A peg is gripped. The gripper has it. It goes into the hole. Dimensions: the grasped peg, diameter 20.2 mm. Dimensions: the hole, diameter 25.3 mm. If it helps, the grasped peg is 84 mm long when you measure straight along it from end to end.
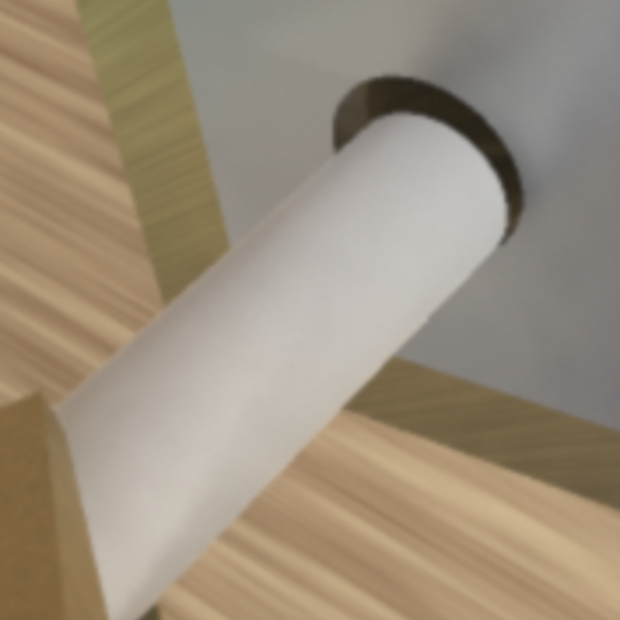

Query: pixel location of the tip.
(436, 181)

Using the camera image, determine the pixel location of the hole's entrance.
(424, 168)

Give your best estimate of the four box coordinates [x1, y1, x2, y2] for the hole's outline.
[332, 75, 523, 255]

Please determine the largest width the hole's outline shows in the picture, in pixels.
218

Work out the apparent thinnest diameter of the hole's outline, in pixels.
146

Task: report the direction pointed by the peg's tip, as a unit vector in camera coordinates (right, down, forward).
[0.67, -0.57, 0.48]

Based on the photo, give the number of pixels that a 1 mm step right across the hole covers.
8.6

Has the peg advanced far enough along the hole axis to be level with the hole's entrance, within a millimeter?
yes

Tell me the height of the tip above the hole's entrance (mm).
0.5

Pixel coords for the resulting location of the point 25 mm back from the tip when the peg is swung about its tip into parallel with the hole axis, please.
(314, 311)

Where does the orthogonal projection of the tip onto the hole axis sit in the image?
(421, 171)

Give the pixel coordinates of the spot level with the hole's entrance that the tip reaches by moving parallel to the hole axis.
(439, 178)

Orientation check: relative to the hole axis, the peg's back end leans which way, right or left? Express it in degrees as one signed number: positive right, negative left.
-2

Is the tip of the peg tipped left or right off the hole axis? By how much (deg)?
2 deg right

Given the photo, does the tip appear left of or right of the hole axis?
right

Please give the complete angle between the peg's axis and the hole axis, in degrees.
3
